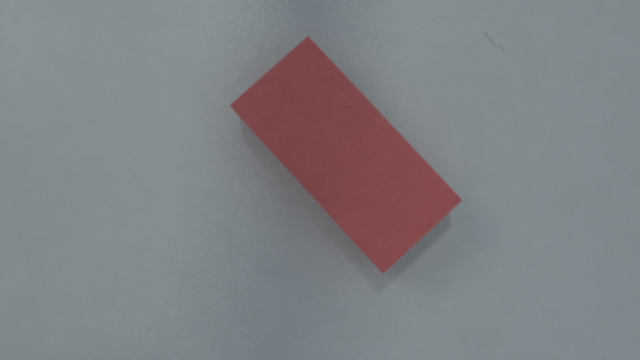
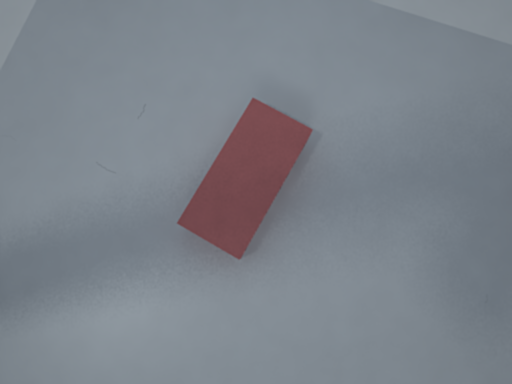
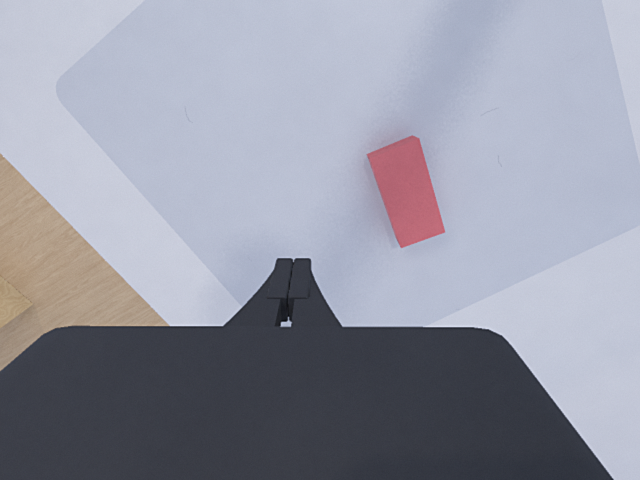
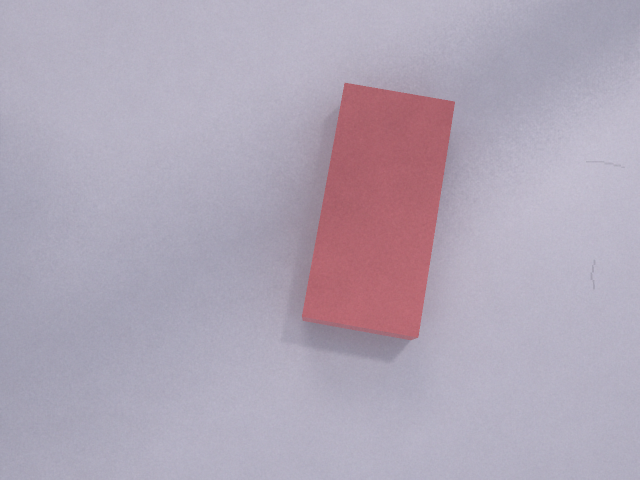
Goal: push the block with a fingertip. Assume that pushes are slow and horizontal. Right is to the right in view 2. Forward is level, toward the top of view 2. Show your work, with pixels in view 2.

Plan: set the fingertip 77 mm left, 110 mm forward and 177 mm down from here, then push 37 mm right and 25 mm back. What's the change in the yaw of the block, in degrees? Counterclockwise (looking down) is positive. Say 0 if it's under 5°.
Center of mass: [246, 179]
Path: [185, 138] to [243, 176]
Looking along the push, its line passes 1 mm right of the center of mass.
That leaves almost no lever to turn it.
Answer: 0
